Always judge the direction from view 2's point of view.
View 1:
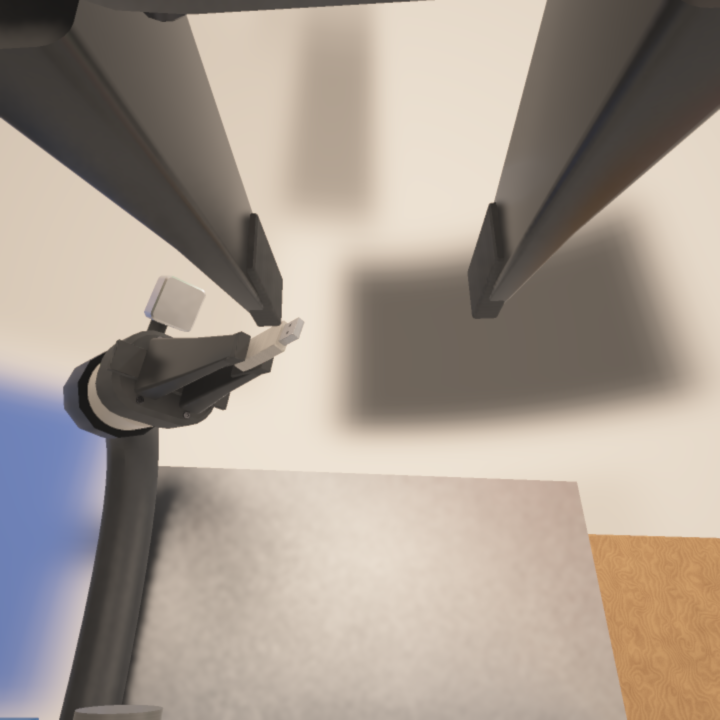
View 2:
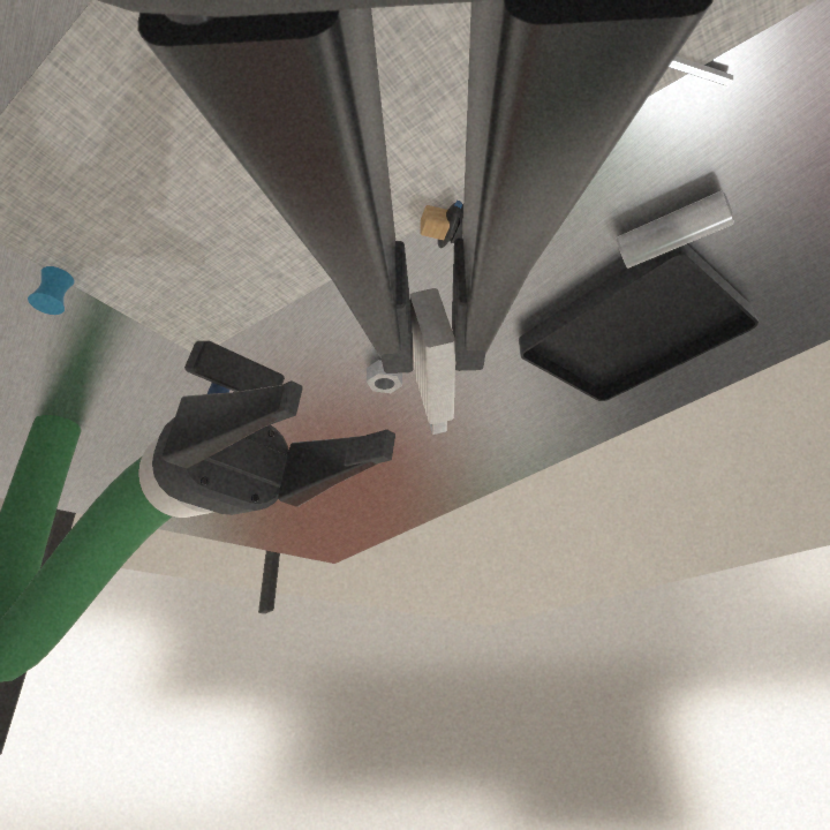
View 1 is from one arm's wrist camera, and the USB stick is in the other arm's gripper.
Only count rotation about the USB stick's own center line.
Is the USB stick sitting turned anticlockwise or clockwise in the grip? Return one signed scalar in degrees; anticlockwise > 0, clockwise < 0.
13
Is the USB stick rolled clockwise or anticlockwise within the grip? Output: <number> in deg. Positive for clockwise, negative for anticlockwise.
-13
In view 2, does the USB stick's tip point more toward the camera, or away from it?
away
